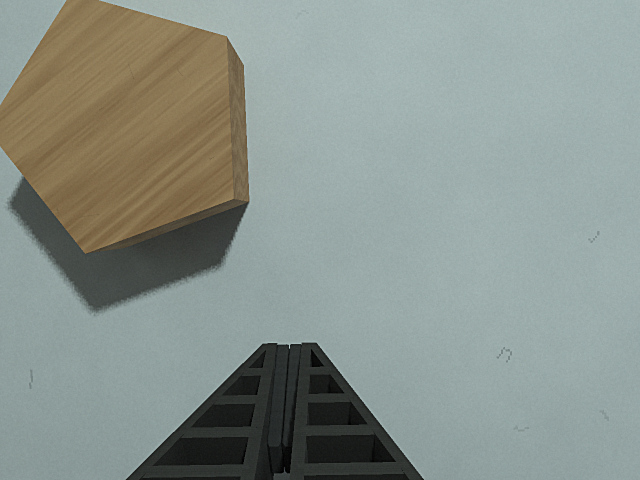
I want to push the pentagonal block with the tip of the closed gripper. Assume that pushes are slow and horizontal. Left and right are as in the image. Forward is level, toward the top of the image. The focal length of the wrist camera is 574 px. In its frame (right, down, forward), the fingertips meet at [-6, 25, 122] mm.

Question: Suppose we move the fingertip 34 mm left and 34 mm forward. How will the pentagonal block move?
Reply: It slides, and turns clockwise by about 20° (seen from above).

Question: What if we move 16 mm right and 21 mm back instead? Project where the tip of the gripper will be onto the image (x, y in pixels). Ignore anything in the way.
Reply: [367, 457]
